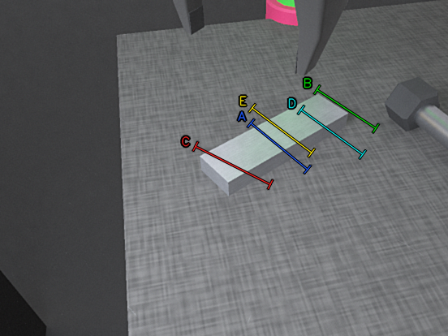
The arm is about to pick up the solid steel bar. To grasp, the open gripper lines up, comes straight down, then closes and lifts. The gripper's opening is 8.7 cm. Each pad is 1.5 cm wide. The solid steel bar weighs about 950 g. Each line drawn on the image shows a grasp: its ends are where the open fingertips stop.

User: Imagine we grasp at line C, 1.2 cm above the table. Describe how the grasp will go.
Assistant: It swings in the fingers, since they grip too far from its center of mass.
